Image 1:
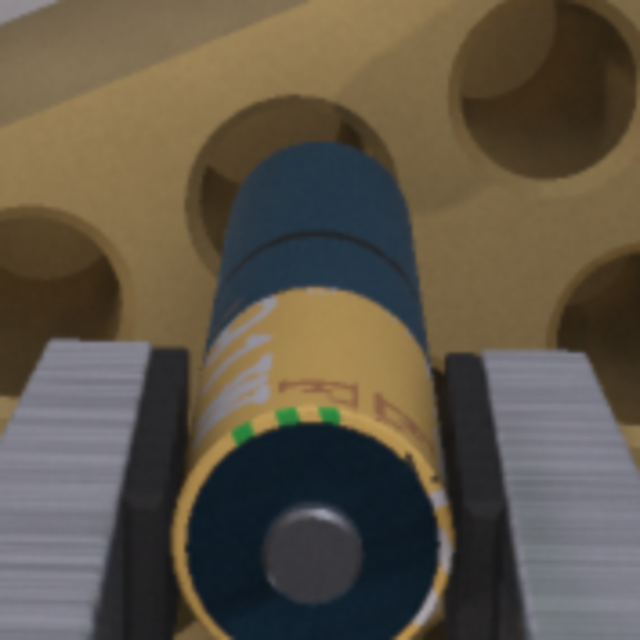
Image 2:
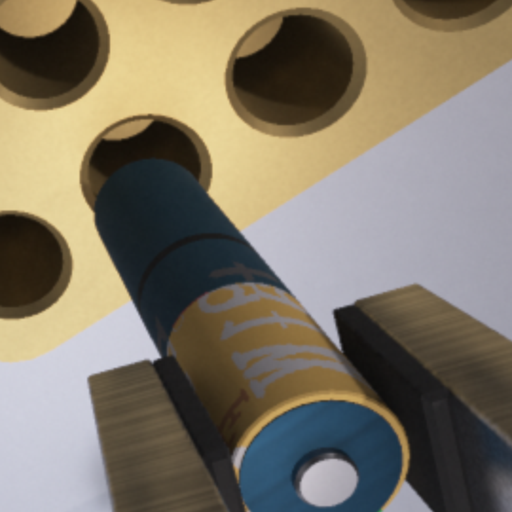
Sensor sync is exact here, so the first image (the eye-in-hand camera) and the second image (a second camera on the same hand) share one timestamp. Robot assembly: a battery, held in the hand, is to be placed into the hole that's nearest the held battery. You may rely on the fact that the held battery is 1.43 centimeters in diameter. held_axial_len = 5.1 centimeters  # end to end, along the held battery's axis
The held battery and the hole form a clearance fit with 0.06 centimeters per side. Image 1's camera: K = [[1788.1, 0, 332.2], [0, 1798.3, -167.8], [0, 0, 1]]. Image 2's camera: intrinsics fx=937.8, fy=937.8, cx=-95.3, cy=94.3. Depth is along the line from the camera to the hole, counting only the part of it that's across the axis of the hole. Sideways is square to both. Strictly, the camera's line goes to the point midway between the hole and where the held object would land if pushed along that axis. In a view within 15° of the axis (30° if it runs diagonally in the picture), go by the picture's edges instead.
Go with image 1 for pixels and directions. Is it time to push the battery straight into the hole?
No. Tilt the battery's tail end 6° right, pivoting on its tip. Shift the battery 1.3 mm left. Then slide it straight in.
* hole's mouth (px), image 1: (293, 202)
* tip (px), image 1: (319, 229)
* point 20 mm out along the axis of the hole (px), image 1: (318, 282)
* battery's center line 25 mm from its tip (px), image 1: (317, 353)
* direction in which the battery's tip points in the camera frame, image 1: [0.00, -0.10, 1.00]
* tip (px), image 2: (147, 209)
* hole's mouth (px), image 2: (145, 175)
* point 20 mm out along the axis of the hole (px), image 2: (173, 246)
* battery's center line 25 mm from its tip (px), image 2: (213, 308)
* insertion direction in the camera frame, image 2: [0.08, -0.34, 0.94]
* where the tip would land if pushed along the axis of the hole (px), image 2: (137, 179)
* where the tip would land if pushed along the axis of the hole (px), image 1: (308, 197)
